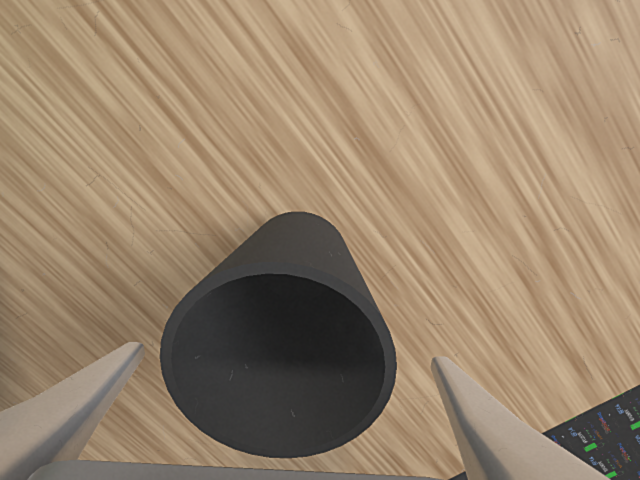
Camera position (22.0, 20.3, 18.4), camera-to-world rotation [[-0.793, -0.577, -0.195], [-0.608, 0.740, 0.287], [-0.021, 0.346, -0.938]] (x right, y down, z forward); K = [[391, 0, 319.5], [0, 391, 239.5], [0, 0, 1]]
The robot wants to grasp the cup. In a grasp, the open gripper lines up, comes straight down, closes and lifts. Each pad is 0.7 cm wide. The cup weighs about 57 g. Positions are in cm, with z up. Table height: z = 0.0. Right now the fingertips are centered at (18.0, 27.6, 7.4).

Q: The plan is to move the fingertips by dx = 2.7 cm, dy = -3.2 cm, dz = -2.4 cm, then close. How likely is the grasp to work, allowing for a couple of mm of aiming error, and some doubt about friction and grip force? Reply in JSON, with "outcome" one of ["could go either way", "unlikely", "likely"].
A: {"outcome": "unlikely"}

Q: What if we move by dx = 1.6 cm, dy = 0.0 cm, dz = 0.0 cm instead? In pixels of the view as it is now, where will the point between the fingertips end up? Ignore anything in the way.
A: (247, 331)
